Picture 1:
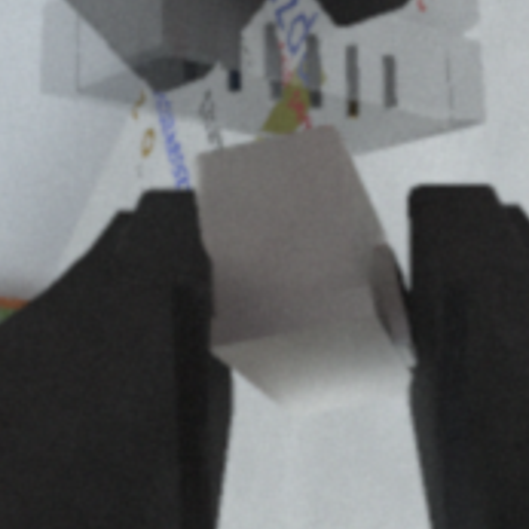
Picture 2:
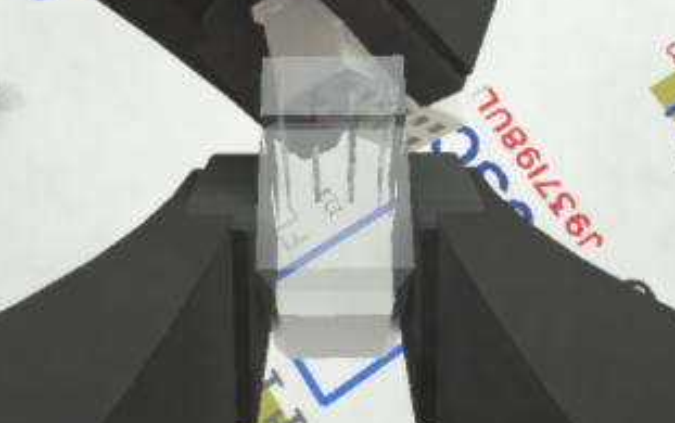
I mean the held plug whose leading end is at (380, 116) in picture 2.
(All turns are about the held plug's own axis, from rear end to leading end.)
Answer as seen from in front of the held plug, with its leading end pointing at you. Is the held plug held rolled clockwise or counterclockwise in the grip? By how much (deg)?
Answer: clockwise, 9.8°
